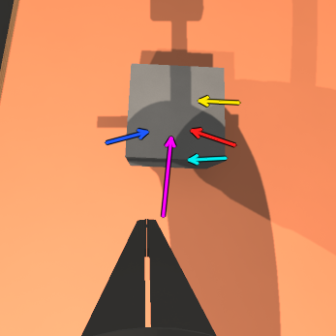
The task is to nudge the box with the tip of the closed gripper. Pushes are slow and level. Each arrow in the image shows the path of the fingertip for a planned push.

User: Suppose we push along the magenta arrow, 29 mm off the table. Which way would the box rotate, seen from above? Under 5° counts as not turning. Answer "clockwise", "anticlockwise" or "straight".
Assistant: straight

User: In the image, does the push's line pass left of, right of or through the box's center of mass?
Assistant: Through it

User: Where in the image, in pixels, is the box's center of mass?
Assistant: [172, 121]

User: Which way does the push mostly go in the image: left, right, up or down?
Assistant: up
